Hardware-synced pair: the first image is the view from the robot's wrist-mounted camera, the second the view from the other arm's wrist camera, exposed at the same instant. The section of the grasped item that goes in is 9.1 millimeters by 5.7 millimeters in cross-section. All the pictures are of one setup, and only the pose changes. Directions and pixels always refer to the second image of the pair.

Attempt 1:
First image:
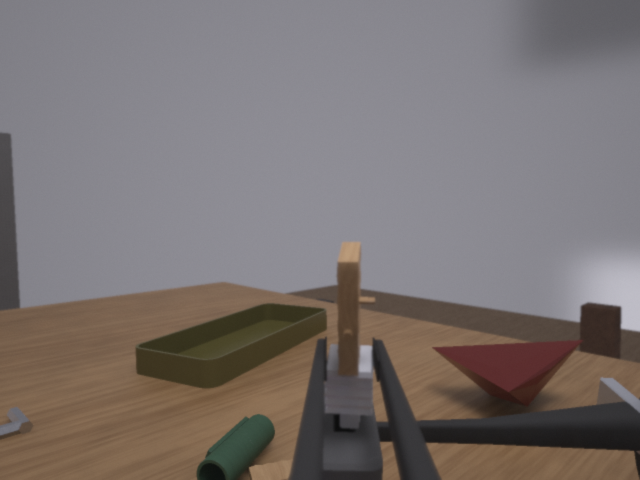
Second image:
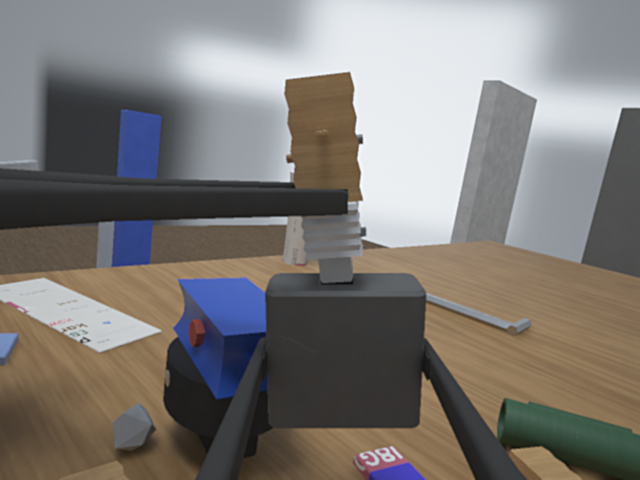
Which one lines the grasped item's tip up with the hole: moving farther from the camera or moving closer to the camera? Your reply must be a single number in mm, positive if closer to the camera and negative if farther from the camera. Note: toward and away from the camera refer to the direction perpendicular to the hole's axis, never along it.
-1.9

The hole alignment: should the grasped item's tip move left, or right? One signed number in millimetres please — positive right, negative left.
-0.1
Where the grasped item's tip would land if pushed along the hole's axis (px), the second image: (337, 282)
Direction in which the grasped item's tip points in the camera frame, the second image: [0.10, 0.98, 0.18]

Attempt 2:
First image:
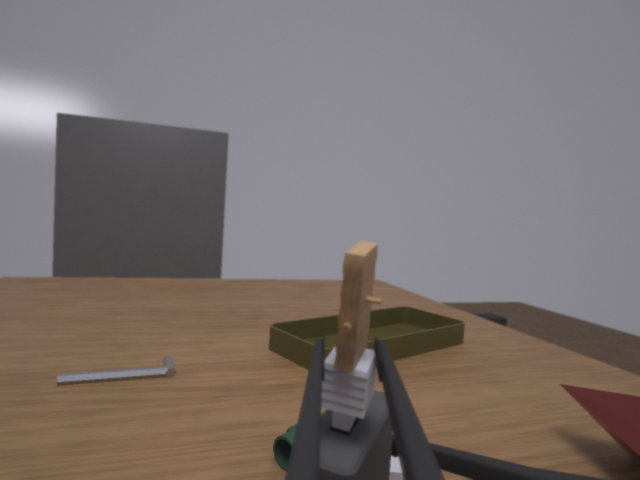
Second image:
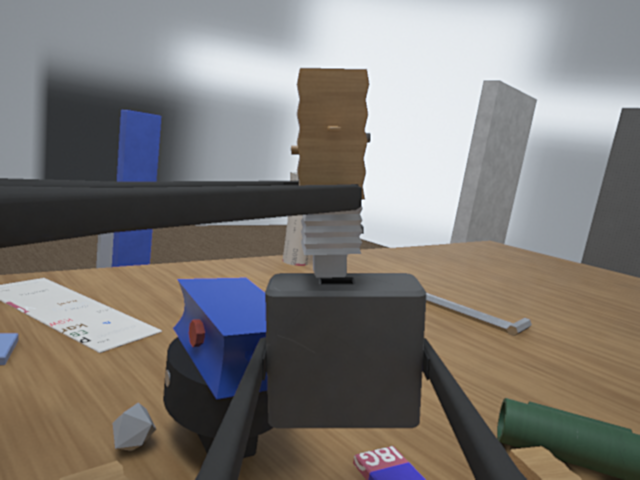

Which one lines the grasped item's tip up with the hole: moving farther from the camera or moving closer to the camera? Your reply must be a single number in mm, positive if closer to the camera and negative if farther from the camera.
-0.8

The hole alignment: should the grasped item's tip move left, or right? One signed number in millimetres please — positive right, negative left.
2.2
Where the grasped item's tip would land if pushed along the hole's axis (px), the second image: (329, 281)
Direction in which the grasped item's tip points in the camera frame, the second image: [-0.01, 0.97, 0.26]

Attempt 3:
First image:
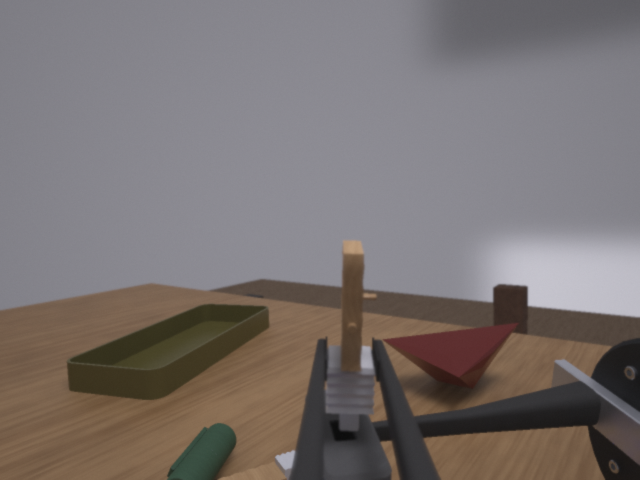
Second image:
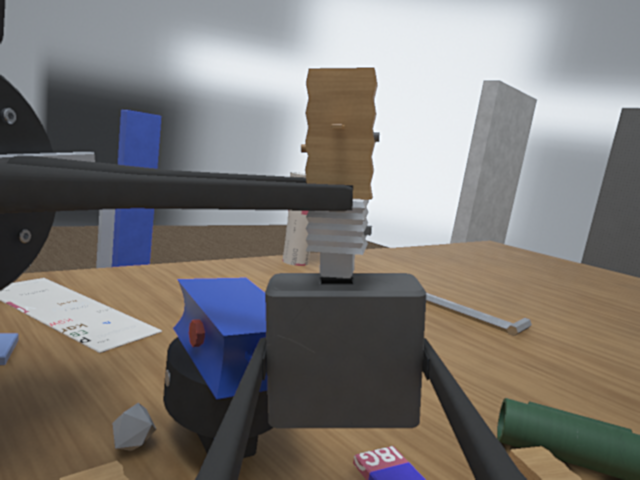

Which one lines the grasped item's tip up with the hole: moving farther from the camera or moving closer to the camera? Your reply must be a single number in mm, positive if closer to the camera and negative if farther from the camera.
-1.8

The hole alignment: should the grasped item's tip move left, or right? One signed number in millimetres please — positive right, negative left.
-0.1
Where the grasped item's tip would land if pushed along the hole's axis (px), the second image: (337, 282)
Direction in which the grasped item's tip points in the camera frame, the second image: [-0.02, 0.98, 0.21]

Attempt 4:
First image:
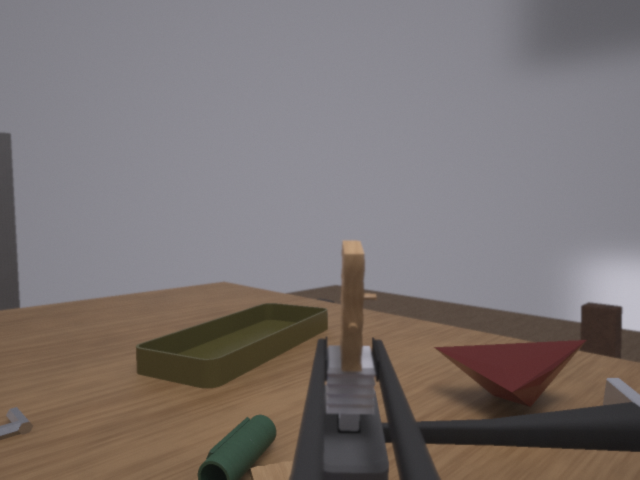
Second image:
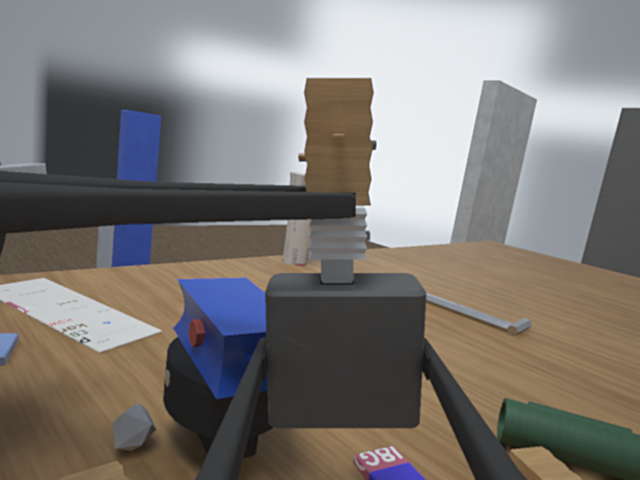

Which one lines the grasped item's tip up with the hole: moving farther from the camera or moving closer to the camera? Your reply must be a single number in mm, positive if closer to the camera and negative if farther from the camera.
0.0

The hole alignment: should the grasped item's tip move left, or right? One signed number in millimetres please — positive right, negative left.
0.0
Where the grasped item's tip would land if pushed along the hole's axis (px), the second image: (336, 280)
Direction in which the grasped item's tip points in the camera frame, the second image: [0.00, 0.98, 0.21]

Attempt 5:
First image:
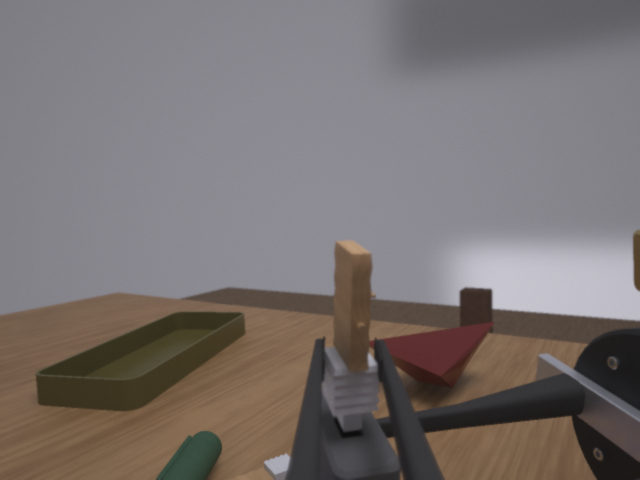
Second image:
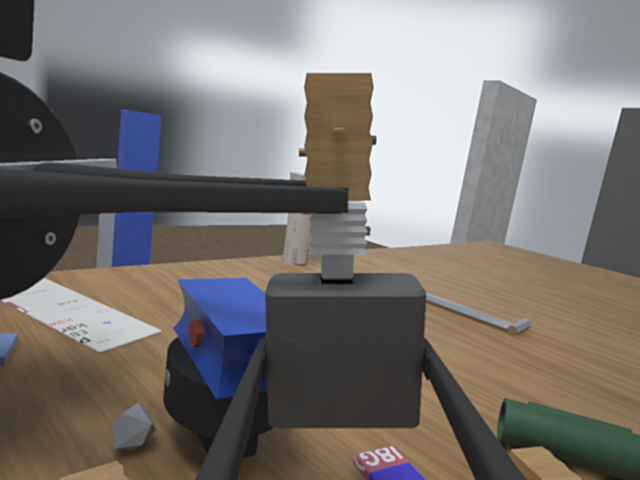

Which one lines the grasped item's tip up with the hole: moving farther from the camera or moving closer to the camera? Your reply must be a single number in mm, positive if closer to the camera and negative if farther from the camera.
0.0

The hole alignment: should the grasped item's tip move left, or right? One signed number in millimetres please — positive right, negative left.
0.0
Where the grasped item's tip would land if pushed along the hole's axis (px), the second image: (337, 280)
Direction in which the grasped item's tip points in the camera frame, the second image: [0.00, 0.98, 0.21]

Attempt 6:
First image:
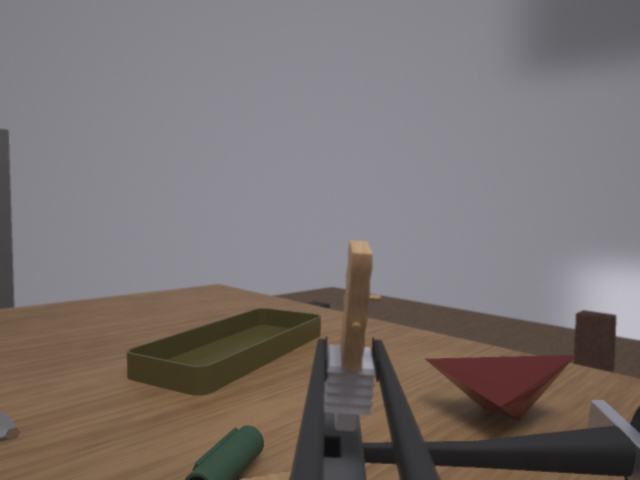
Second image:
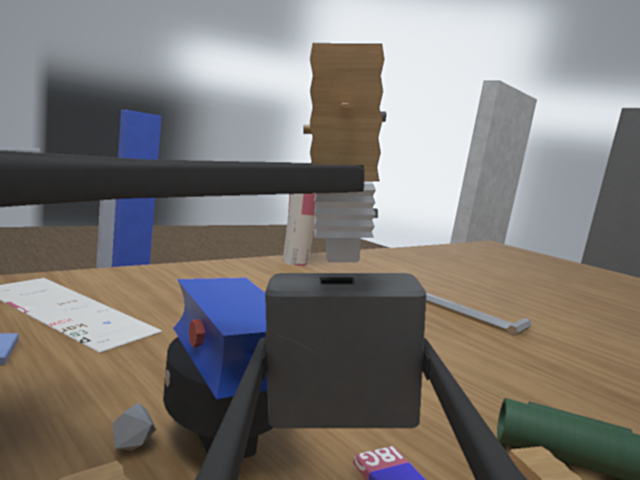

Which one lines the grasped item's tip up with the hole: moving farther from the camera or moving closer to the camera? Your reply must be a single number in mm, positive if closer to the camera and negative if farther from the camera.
-4.2

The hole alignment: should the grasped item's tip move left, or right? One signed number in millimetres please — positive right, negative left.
-1.6
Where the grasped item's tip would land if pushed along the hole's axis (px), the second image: (342, 285)
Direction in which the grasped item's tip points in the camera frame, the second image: [-0.01, 0.97, 0.25]
